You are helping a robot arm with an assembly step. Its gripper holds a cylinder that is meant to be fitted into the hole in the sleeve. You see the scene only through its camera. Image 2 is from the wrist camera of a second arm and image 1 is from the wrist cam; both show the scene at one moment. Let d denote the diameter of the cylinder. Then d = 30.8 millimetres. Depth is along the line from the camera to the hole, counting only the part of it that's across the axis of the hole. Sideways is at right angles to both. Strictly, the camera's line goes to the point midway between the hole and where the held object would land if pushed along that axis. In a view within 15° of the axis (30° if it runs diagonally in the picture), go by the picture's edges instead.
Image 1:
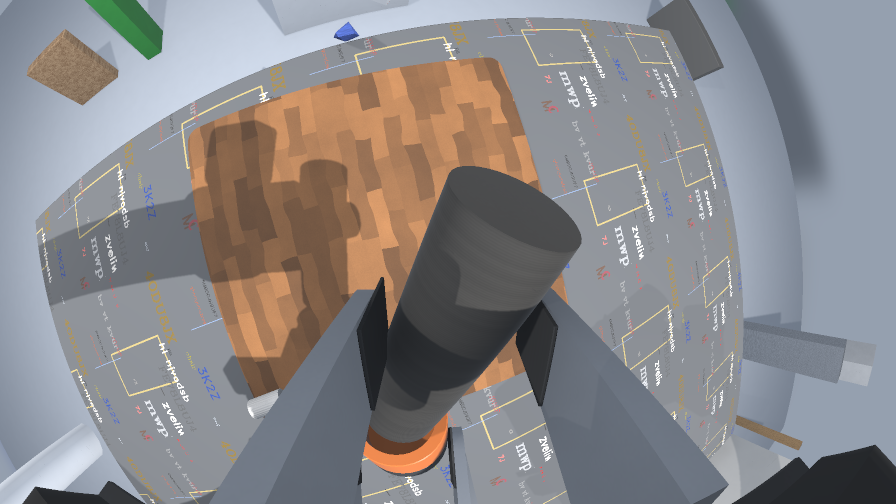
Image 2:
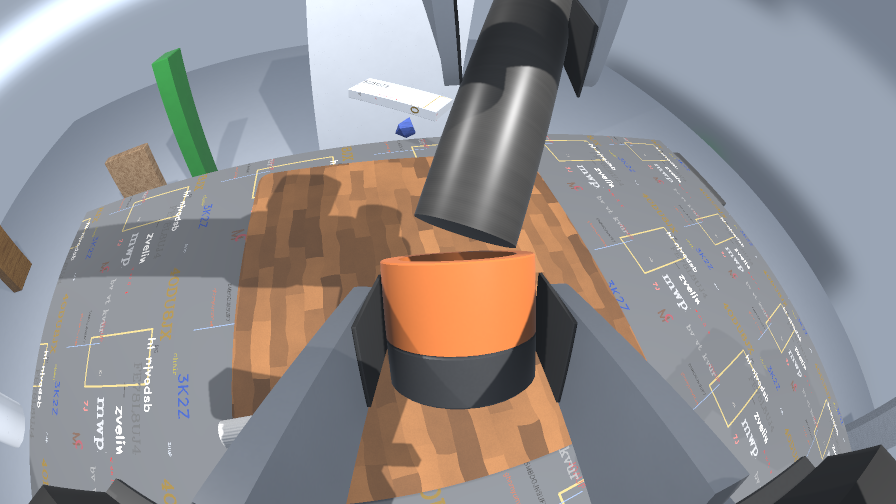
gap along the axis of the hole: 6.7 mm
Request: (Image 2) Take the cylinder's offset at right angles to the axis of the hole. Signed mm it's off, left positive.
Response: -2.5 mm
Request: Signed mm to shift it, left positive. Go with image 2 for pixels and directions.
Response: 2.5 mm
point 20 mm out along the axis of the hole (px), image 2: (453, 185)
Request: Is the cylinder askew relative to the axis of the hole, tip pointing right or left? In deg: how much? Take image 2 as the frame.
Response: left, 21 deg
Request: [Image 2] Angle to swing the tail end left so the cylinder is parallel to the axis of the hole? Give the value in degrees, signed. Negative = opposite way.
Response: 21
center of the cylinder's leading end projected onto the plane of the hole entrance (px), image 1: (402, 413)
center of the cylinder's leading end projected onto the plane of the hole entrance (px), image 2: (465, 254)
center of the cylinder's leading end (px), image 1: (400, 408)
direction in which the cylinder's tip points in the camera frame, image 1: [-0.35, 0.75, 0.56]
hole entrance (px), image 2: (457, 255)
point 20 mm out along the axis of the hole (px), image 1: (389, 402)
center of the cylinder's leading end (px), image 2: (464, 231)
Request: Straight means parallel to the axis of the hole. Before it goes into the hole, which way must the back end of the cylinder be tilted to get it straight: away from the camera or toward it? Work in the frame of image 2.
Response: The back end must be tilted 5° toward the camera.
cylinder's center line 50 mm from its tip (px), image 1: (440, 341)
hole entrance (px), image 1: (396, 417)
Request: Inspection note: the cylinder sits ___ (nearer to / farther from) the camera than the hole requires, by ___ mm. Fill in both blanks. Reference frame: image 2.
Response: Farther from, 2.3 mm
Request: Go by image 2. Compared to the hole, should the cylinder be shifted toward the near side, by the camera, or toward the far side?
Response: Toward the near side, 2.3 mm.
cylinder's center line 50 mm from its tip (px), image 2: (509, 87)
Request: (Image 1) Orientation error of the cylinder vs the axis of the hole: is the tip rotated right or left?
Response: left
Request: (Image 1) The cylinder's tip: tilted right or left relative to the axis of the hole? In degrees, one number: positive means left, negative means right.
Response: 21
